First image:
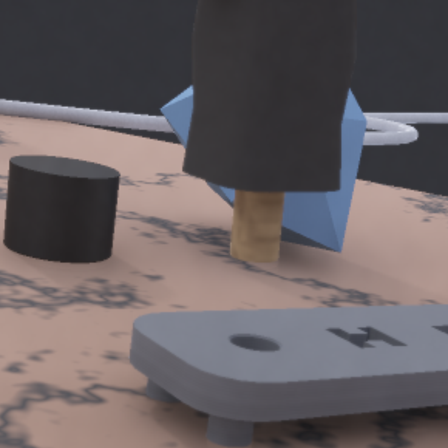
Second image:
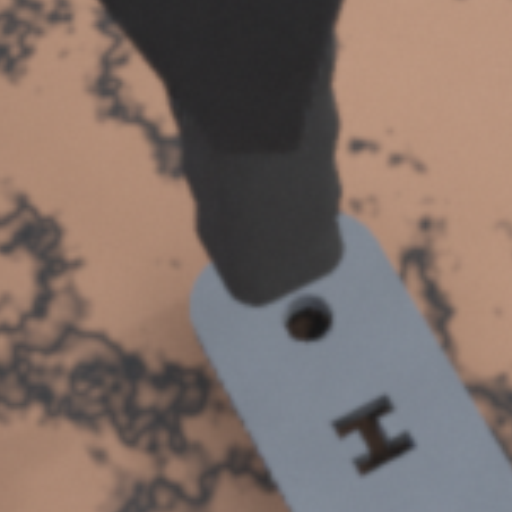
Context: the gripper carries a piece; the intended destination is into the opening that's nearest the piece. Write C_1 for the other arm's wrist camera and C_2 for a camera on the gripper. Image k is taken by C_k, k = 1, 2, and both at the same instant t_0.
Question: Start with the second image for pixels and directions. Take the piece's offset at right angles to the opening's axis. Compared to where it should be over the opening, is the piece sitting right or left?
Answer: left
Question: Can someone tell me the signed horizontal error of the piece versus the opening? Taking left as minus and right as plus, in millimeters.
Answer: -3.4 mm
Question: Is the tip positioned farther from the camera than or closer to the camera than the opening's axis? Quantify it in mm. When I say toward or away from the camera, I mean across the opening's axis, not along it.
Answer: Farther, 2.5 mm
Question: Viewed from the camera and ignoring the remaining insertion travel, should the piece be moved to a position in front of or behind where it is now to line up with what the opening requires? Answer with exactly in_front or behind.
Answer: in_front
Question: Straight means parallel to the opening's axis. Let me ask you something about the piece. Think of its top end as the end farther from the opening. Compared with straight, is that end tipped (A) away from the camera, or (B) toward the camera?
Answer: A
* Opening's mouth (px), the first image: (255, 342)
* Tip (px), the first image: (253, 256)
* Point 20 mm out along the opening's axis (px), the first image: (281, 168)
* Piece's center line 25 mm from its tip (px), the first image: (276, 16)
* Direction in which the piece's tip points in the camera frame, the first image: [-0.11, 0.94, 0.34]
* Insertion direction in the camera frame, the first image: [-0.16, 0.93, 0.33]
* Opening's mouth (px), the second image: (307, 318)
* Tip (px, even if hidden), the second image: (272, 268)
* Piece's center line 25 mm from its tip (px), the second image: (259, 162)
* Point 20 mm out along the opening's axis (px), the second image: (301, 253)
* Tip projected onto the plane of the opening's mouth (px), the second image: (277, 302)
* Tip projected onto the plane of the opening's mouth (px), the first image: (240, 350)
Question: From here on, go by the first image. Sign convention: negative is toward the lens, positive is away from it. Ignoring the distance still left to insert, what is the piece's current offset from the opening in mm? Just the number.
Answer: -3.9
